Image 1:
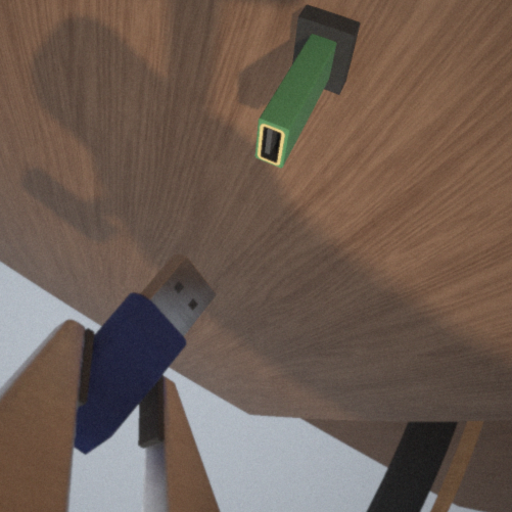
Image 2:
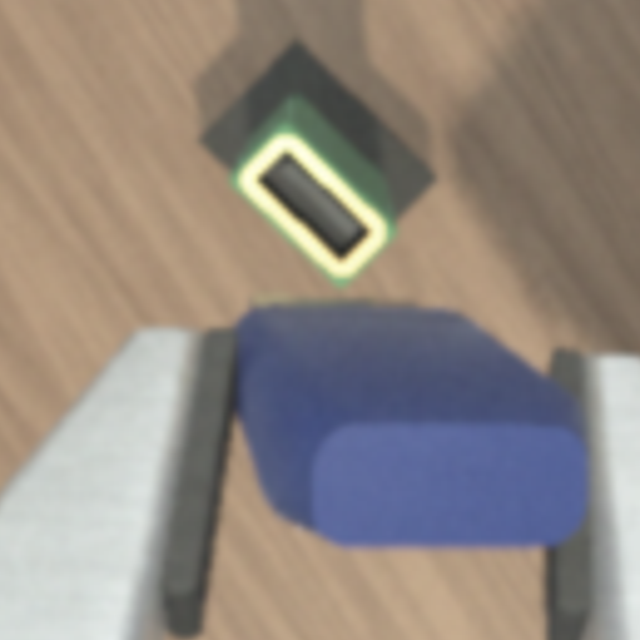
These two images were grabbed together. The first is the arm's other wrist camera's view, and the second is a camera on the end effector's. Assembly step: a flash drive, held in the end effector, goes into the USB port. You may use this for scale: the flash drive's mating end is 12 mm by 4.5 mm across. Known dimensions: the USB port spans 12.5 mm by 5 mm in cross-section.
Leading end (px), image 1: [196, 274]
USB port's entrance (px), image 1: [270, 145]
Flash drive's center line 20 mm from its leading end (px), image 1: [135, 347]
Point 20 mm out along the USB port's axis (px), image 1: [237, 203]
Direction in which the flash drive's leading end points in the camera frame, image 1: [0.62, -0.73, 0.27]
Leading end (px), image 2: [330, 328]
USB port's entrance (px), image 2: [314, 206]
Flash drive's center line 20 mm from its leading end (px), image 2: [374, 384]
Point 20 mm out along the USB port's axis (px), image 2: [311, 238]
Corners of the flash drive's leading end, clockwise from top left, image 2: [247, 294], [415, 299], [411, 361], [243, 358]
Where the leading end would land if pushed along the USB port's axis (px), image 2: [331, 237]
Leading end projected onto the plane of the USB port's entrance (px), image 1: [275, 138]
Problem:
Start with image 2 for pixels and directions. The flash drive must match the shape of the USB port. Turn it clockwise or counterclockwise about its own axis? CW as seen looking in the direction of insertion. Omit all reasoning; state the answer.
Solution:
Clockwise
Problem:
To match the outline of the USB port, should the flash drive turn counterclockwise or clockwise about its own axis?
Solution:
Clockwise
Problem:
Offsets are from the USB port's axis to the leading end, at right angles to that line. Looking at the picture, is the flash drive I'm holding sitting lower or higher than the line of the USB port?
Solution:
lower
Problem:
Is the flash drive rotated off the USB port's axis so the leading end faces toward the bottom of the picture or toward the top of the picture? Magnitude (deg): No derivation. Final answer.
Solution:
3 degrees down
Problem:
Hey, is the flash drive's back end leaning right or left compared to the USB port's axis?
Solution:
Right
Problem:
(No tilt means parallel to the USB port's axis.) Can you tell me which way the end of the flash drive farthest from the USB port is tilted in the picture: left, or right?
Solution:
Right
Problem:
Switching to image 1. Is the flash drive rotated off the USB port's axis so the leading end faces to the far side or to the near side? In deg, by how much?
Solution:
2 degrees to the far side
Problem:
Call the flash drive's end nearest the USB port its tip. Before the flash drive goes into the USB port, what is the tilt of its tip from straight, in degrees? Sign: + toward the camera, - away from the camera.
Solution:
-2°
